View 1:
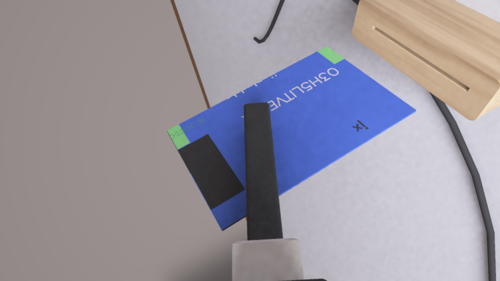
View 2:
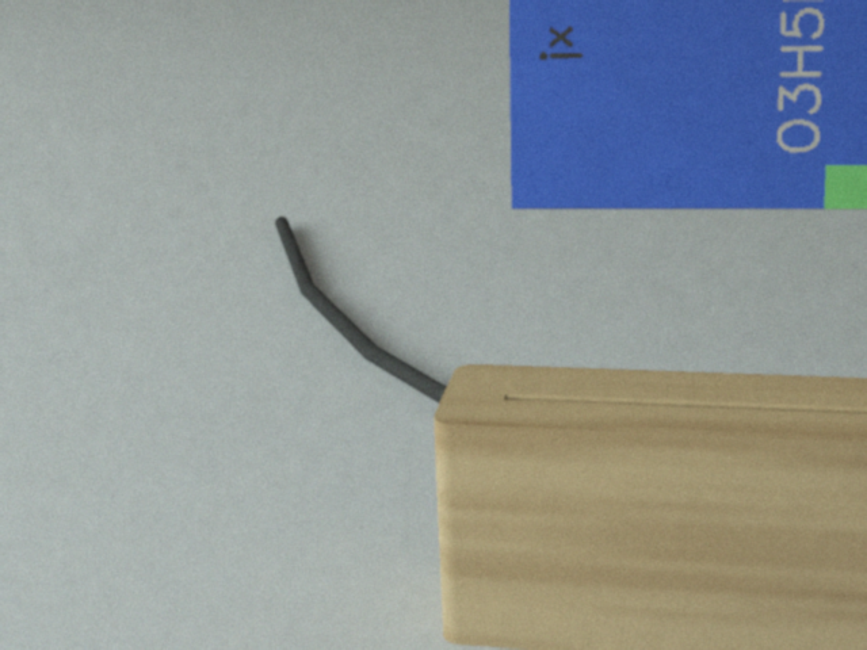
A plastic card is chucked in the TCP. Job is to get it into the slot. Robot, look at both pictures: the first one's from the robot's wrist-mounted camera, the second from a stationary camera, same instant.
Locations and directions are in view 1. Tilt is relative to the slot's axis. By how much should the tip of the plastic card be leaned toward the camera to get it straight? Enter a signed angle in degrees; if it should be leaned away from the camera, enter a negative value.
-5°

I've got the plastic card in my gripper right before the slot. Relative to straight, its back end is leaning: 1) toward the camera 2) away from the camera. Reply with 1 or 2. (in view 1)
2

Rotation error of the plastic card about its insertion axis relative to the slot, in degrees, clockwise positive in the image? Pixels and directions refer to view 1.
-3

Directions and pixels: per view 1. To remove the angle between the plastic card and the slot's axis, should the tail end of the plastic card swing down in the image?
no

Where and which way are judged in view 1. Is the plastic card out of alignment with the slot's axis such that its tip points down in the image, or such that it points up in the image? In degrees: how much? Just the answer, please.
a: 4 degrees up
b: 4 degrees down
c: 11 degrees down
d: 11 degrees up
a

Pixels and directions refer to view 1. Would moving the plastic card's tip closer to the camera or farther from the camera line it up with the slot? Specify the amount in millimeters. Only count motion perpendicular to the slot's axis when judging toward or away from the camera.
closer, 0.4 mm

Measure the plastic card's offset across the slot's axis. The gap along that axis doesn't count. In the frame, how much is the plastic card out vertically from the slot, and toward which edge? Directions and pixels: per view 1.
1.2 mm, toward the top edge

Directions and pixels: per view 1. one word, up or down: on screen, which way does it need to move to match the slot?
down
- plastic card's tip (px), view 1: (366, 75)
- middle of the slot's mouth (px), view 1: (415, 55)
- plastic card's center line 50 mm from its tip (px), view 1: (269, 129)
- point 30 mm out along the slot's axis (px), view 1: (365, 78)
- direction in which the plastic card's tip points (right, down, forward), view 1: [0.85, -0.48, 0.19]
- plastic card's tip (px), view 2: (713, 209)
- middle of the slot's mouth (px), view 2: (700, 404)
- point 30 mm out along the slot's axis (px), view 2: (705, 198)
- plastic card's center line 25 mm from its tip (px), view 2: (718, 17)
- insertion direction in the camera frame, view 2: [0.04, 0.93, 0.35]
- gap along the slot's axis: 28.7 mm
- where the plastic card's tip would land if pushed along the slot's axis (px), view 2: (708, 405)
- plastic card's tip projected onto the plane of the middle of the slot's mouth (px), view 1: (414, 53)
